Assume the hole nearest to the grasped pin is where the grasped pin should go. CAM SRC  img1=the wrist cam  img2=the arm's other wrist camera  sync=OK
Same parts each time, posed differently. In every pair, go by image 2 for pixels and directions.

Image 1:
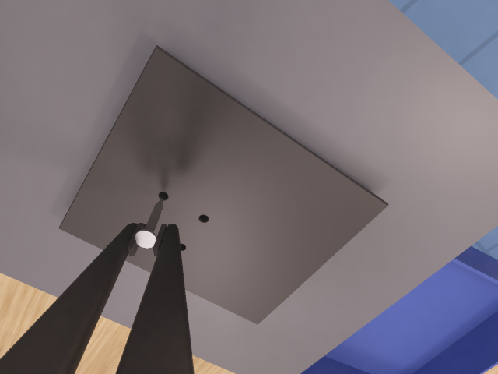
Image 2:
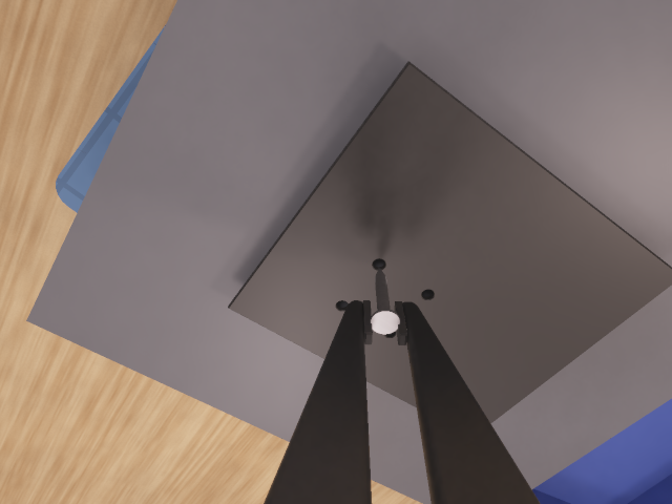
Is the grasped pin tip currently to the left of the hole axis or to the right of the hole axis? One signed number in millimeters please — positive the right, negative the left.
0.0
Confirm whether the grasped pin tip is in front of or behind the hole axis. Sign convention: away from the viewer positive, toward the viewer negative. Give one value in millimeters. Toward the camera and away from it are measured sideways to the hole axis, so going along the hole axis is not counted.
0.0
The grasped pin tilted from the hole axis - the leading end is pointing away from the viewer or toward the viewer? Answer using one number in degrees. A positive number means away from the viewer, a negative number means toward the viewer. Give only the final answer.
0
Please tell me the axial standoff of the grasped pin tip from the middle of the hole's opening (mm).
2.4

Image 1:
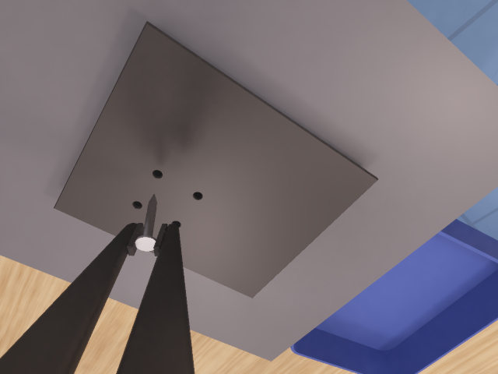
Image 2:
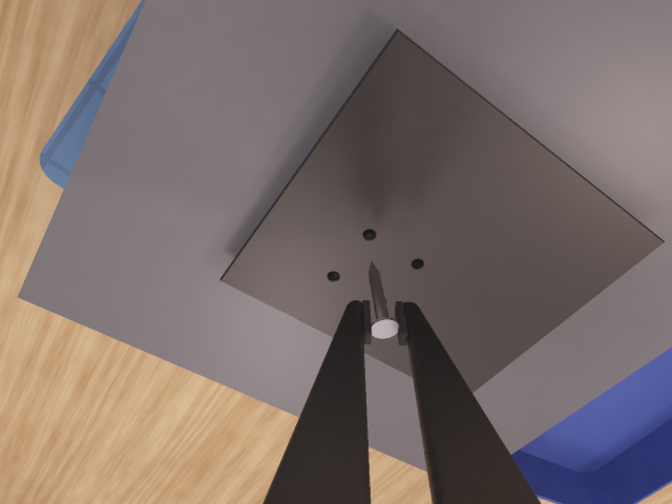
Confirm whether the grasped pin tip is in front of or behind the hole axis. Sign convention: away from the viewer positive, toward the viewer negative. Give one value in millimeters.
3.7
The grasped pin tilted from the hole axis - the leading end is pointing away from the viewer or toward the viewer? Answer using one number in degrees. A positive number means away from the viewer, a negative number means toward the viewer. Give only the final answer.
-8
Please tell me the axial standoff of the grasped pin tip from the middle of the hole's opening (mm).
9.6

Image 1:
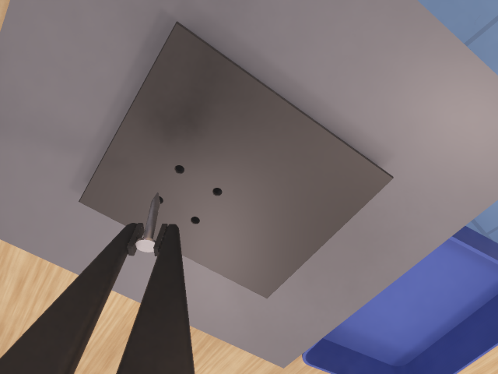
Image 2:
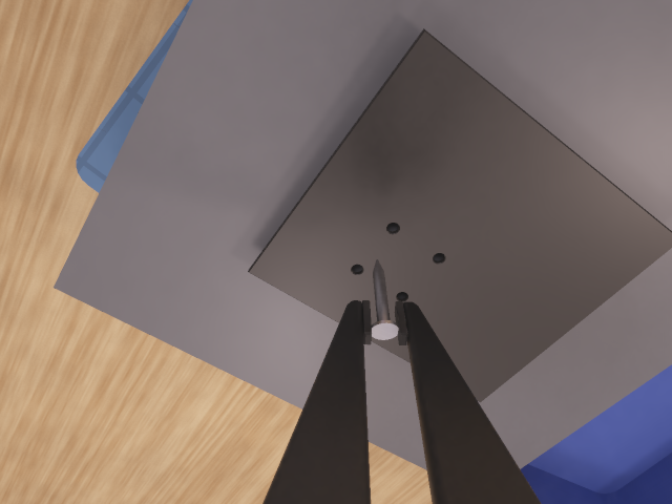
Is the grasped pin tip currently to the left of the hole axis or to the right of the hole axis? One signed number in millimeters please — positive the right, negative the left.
-6.3
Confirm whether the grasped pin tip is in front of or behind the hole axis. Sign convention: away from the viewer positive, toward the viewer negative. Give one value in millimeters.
1.0
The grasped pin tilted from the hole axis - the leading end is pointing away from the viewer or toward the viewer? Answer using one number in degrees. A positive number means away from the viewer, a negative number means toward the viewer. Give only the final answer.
-15
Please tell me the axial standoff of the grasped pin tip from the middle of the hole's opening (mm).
16.5

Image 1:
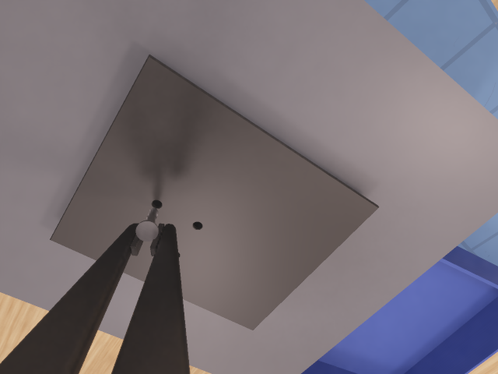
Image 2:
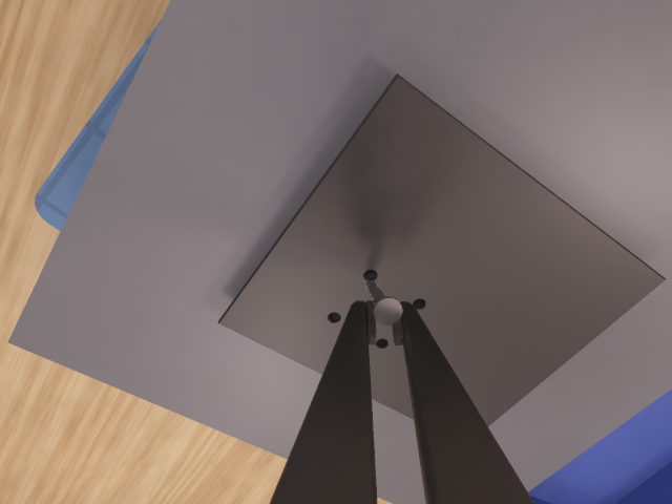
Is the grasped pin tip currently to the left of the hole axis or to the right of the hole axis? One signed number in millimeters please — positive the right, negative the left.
-1.0
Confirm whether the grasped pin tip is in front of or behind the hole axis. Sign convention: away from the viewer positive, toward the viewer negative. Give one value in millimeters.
1.3
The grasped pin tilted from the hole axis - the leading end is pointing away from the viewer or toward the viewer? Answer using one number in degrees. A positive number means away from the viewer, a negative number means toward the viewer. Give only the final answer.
13
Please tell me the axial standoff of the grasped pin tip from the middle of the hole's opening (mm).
0.5
